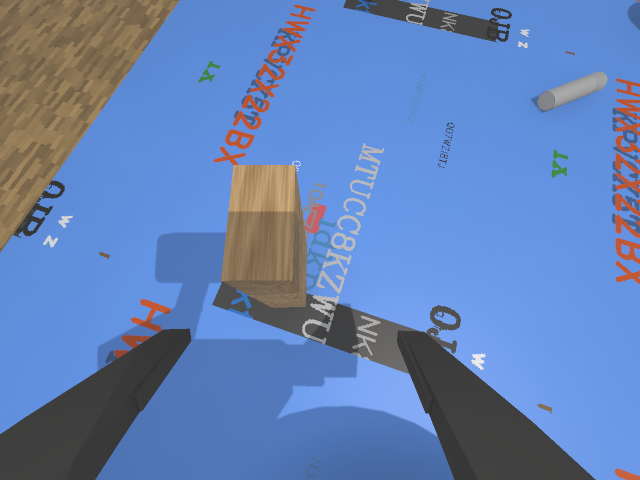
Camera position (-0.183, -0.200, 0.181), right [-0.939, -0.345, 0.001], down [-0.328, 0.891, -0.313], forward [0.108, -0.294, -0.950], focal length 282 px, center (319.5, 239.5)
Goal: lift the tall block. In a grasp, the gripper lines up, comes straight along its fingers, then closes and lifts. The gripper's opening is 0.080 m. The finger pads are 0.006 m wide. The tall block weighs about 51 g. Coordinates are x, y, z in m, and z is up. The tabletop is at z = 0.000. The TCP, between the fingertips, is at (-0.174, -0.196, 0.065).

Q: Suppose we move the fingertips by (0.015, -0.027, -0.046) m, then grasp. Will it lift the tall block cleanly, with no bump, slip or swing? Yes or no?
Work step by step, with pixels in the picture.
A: Open fingertips: (224, 278) and (362, 279)
Their height above the table: 0.019 m
Way in: clear.
The fingers overlap it by 0.029 m from their tips.
Width at the pads: 0.022 m
Once gripped, the pads press on it head-on.
Weight: about 51 g
Center of mass: (279, 255)
The pads can hold that.
Answer: Yes

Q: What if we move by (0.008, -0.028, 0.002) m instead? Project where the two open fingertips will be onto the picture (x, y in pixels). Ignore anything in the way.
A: (204, 259) and (398, 261)
